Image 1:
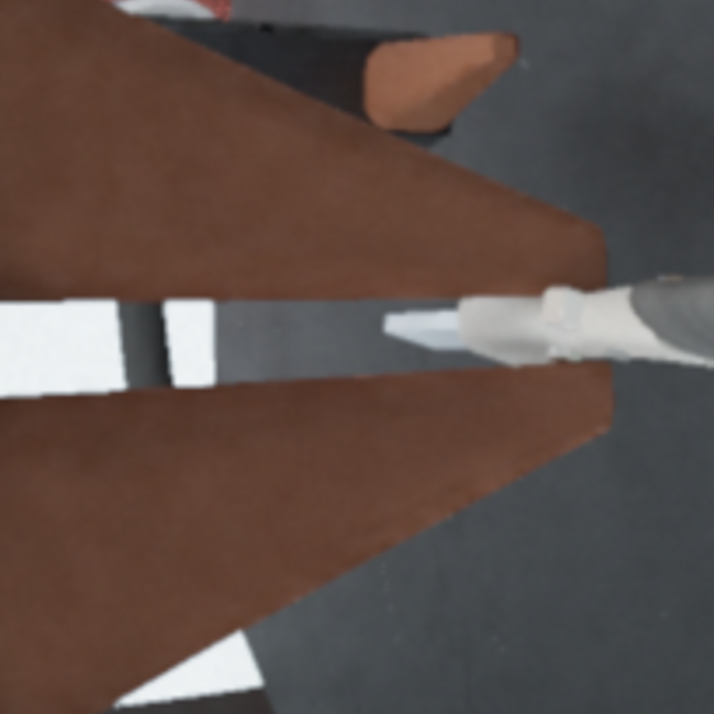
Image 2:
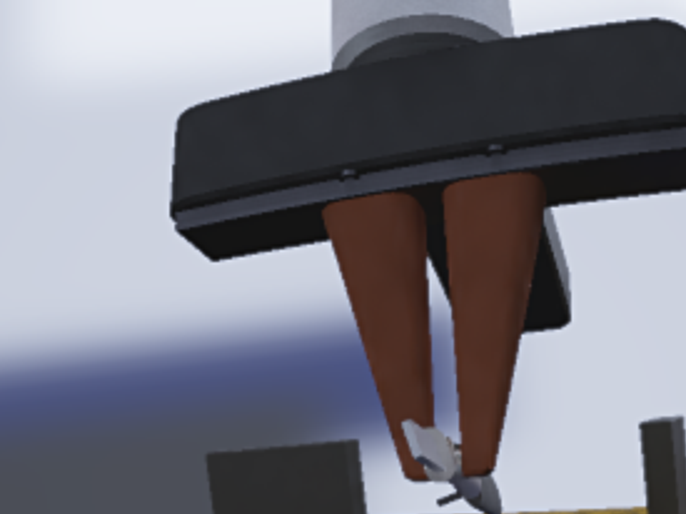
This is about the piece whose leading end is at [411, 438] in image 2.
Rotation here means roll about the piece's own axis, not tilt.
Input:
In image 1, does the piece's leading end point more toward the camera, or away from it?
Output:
away

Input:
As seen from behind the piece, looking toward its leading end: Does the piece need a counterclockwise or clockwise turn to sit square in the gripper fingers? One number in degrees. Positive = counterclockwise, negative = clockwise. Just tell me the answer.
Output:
17

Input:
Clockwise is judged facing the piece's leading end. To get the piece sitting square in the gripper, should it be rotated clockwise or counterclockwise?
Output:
clockwise

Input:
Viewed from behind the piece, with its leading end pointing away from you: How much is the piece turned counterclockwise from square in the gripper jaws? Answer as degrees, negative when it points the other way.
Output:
-17

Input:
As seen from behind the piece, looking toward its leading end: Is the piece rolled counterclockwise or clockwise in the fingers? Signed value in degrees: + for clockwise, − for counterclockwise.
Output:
17
